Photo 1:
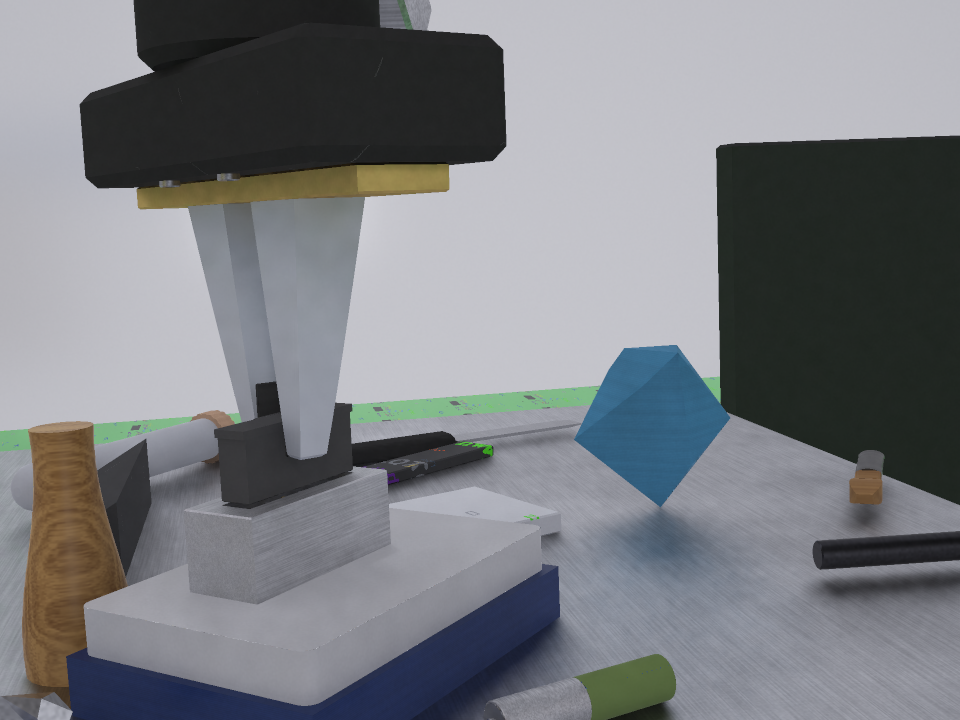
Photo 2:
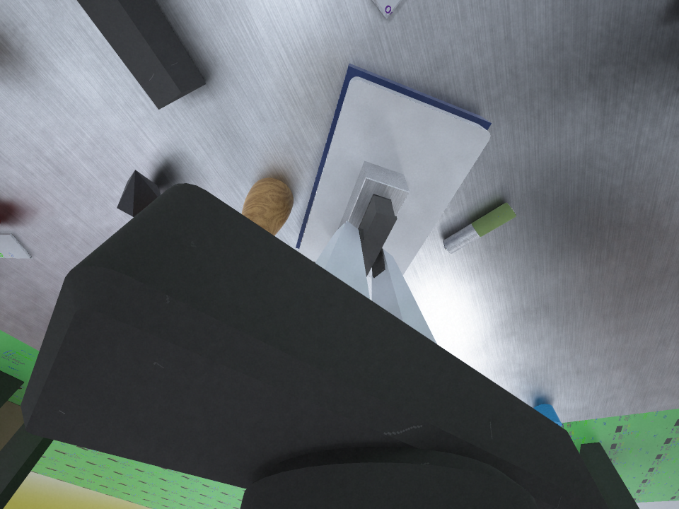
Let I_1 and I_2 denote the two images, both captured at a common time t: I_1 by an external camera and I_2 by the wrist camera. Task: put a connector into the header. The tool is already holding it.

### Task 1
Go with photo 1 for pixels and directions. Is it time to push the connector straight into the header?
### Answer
Yes. It's lined up and straight, so slide it straight in.
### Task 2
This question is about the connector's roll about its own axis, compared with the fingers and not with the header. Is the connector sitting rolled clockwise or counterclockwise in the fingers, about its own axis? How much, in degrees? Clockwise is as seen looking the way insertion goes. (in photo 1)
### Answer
23° counterclockwise
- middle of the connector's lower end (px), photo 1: x=290, y=485
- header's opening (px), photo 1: x=290, y=488
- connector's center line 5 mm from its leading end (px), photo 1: x=289, y=465
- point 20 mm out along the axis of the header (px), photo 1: x=285, y=407
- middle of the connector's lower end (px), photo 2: x=366, y=232
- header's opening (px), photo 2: x=366, y=231
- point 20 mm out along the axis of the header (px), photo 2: x=367, y=256
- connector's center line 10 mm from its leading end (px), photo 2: x=367, y=244
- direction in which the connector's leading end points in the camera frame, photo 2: [0.04, -0.61, 0.79]
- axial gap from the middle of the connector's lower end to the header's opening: 0.7 mm
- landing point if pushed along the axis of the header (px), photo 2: x=366, y=231
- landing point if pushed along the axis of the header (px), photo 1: x=290, y=488
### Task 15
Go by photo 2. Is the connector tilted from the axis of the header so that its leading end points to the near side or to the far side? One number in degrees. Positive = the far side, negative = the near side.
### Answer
0
